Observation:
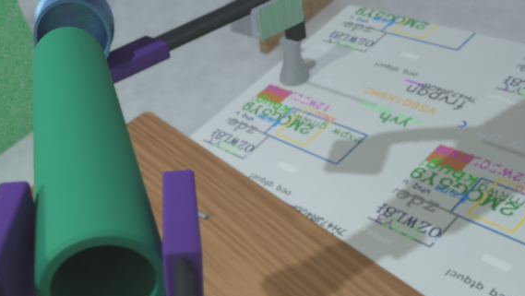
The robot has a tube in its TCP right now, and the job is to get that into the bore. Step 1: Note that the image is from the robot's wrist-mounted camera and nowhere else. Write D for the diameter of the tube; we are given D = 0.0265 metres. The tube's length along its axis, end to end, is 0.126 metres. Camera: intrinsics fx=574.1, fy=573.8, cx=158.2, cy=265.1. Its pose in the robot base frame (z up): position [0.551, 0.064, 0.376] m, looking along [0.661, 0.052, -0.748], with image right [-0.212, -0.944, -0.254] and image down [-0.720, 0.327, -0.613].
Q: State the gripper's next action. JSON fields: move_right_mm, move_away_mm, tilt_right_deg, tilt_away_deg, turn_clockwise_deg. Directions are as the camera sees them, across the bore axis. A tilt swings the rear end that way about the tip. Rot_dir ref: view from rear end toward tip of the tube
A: {"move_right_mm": -0.5, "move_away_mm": -2.3, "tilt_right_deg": -6, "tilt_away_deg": 0, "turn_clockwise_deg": 0}

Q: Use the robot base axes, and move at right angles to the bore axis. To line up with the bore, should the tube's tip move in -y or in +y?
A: -y

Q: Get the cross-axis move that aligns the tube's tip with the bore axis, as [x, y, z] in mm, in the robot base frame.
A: [0.4, -0.8, 2.2]

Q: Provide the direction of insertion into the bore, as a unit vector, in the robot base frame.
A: [0.97, -0.09, -0.21]

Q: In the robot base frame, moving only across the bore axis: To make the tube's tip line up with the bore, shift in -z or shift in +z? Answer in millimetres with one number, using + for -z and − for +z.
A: -2.2
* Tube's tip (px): (69, 64)
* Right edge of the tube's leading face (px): (105, 71)
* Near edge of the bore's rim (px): (78, 3)
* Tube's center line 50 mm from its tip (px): (78, 123)
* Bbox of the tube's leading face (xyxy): [32, 26, 106, 99]
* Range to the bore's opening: 24.3 cm
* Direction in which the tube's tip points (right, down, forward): [-0.17, -0.61, 0.77]
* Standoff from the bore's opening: 22.3 mm
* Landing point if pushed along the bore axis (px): (72, 46)
